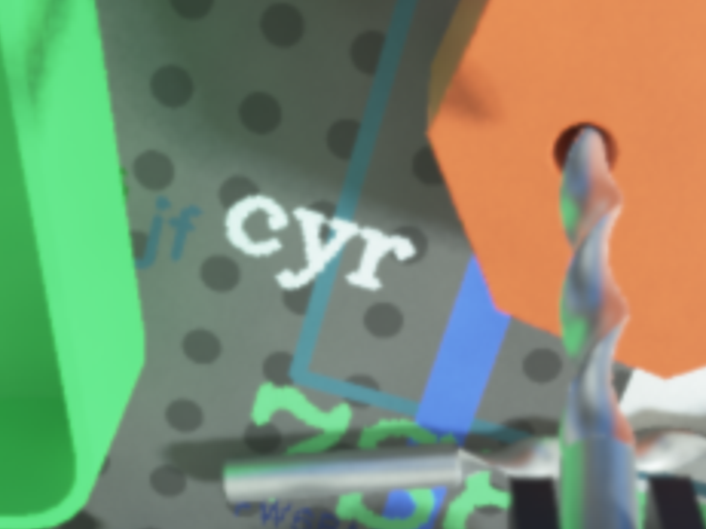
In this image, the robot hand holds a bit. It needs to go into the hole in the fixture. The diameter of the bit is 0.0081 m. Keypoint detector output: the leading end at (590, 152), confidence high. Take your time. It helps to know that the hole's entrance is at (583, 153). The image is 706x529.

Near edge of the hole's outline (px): (576, 124)
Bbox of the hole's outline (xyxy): [552, 123, 614, 183]
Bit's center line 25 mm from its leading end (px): (593, 283)
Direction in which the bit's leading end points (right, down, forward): [0.07, -0.76, 0.64]
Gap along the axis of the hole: 9.9 mm
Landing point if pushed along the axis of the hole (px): (584, 128)
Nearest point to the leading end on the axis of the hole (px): (588, 178)
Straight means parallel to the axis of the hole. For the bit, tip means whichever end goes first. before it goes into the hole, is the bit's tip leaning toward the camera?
yes
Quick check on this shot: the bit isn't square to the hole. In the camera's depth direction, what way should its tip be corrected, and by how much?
Away from the camera, 17°
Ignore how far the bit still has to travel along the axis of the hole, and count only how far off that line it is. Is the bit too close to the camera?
Yes.
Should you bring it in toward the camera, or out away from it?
Out away from it
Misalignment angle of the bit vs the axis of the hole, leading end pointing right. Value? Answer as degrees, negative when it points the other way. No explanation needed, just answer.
+7
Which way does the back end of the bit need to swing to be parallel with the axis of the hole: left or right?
Right
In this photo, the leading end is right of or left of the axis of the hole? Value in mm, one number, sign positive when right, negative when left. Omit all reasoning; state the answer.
+0.9
